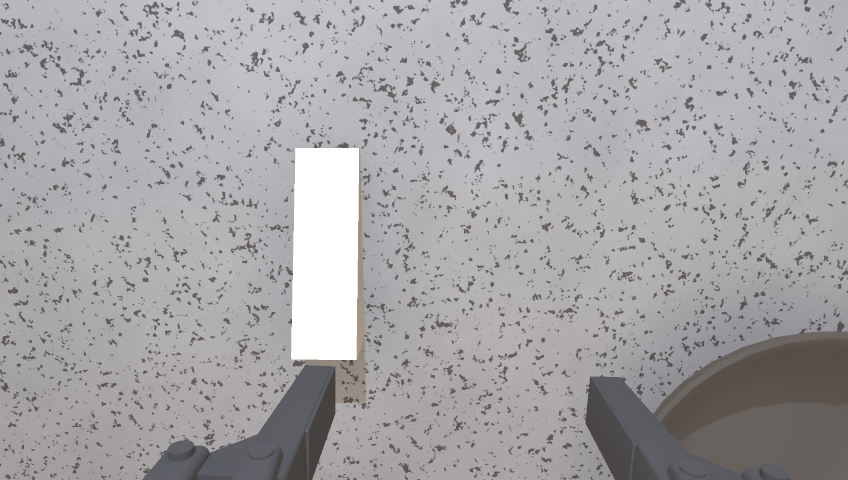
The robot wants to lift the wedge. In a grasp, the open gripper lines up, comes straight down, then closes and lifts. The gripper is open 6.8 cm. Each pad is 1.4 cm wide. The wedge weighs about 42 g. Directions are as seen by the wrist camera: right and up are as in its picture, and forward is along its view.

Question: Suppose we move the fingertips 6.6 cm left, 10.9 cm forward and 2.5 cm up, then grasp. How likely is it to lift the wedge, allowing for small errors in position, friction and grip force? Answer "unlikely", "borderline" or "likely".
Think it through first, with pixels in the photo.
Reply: Open fingertips: [235, 273] and [378, 278]
Their height above the table: 1.5 cm
Way in: clear.
The fingers overlap it by 0.6 cm from their tips.
Width at the pads: 2.9 cm
Once gripped, the pads press on it head-on.
Weight: about 42 g
Center of mass: [329, 276], 0.1 cm horizontally from the middle of where it's gripped
The pads can hold that.
Answer: likely

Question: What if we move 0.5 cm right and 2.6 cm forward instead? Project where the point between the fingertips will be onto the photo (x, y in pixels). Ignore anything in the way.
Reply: [470, 371]

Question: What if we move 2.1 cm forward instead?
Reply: [456, 374]

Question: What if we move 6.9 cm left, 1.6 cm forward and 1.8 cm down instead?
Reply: [227, 438]

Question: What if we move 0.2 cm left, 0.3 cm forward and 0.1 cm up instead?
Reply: [452, 386]

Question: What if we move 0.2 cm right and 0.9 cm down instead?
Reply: [468, 427]

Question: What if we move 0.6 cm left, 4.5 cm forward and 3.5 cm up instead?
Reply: [436, 260]

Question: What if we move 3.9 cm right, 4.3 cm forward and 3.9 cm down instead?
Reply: [563, 468]
